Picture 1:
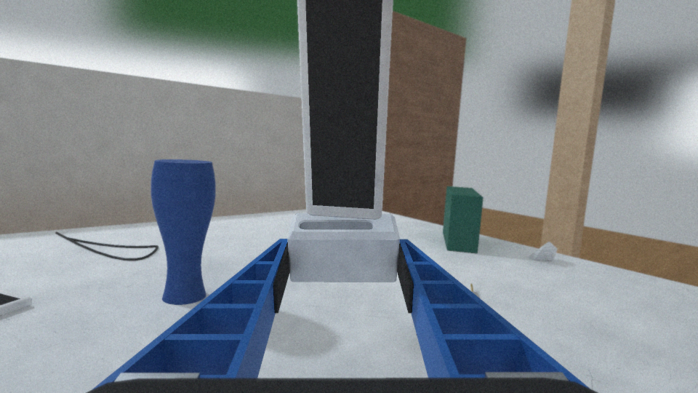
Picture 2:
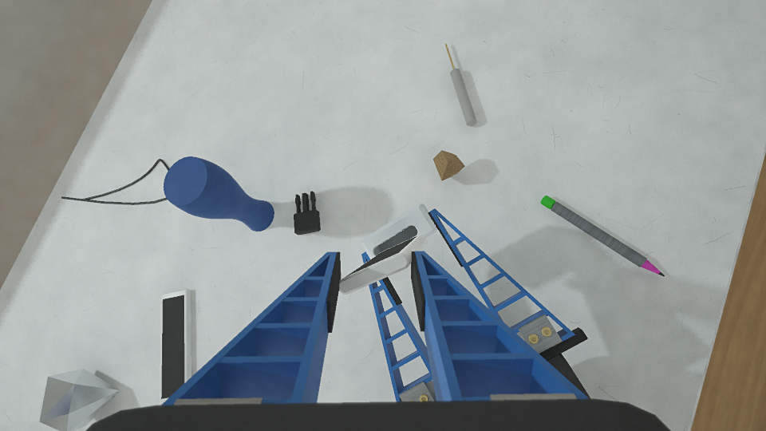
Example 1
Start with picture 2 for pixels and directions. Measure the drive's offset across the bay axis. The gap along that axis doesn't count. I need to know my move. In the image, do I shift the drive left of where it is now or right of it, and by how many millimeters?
Left of it, 5.3 mm
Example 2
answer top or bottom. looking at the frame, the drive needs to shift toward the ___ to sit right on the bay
top
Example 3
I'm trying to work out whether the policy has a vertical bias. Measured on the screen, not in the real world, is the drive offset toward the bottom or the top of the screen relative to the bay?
Bottom
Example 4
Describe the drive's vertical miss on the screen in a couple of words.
Too far down
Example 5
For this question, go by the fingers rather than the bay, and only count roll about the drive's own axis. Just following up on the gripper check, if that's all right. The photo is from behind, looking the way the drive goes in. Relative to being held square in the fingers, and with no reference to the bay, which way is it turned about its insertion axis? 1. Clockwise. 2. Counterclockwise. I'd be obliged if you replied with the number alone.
2
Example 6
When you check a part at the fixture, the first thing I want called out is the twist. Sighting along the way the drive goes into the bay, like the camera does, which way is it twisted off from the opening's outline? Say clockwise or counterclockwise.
clockwise
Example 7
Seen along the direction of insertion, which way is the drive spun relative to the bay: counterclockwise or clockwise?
It's spun clockwise.
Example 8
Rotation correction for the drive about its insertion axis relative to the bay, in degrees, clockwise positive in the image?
-7
